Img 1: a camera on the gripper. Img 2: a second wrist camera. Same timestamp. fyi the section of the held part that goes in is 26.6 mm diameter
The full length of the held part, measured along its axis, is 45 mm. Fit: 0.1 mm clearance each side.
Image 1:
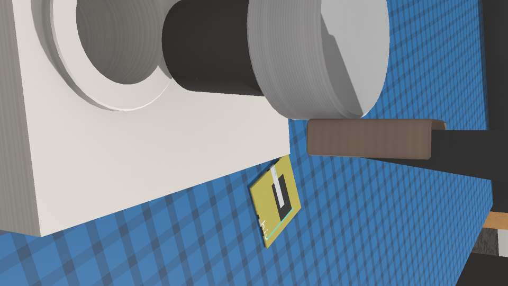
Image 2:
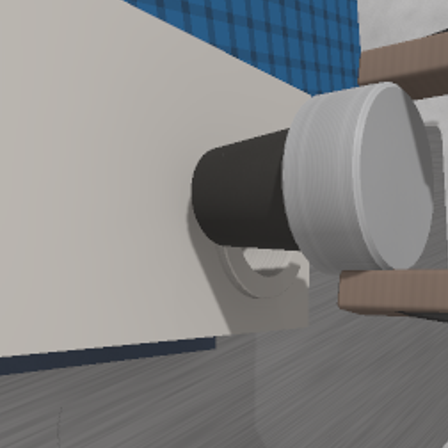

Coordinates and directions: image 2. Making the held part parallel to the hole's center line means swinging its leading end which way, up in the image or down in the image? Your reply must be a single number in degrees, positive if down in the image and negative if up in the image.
0
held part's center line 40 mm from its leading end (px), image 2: [378, 182]
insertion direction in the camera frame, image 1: [-0.83, -0.02, 0.56]
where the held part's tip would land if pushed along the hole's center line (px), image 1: [186, 46]
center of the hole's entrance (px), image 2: [268, 226]
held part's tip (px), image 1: [193, 45]
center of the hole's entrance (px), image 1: [124, 24]
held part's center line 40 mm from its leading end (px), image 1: [337, 32]
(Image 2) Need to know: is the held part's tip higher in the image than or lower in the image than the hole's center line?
higher
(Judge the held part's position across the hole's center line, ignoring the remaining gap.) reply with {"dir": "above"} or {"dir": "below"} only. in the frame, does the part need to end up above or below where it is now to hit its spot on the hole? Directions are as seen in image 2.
{"dir": "below"}
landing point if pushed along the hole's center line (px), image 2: [218, 198]
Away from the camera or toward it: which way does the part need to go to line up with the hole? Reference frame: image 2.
away
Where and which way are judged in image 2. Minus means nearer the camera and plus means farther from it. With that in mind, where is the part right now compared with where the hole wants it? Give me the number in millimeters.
-19.7 mm
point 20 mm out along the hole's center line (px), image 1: [194, 15]
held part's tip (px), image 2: [224, 197]
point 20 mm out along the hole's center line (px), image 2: [333, 223]
